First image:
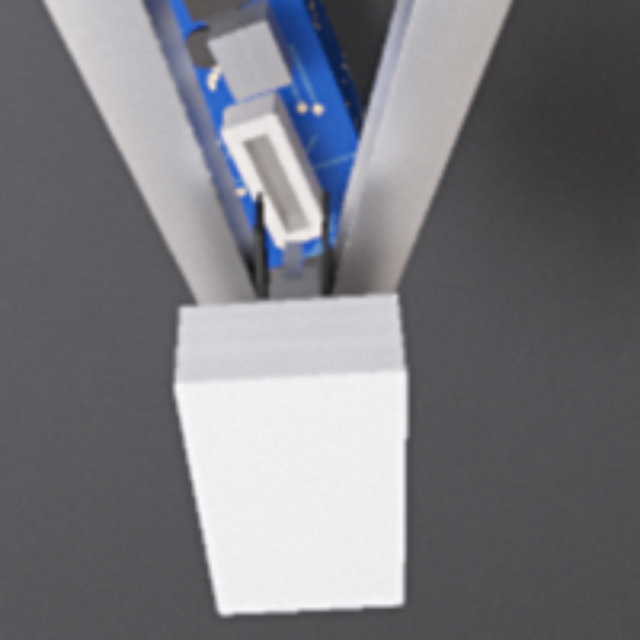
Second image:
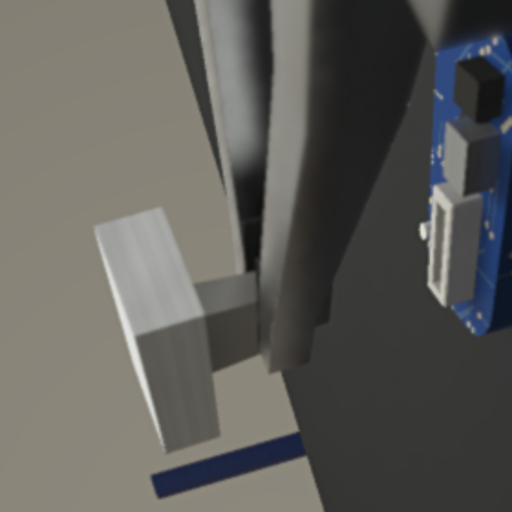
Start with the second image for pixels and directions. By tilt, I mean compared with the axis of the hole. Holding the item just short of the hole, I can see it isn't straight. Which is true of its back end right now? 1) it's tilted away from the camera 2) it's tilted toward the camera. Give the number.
2
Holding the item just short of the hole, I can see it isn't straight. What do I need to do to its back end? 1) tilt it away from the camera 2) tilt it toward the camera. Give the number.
1
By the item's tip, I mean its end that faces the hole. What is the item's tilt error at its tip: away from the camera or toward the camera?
The tip is off by 2° away from the camera.
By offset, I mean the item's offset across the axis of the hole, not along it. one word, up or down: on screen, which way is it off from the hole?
down
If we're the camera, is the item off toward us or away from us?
toward us
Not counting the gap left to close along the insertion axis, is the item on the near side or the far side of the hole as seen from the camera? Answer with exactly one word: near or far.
near
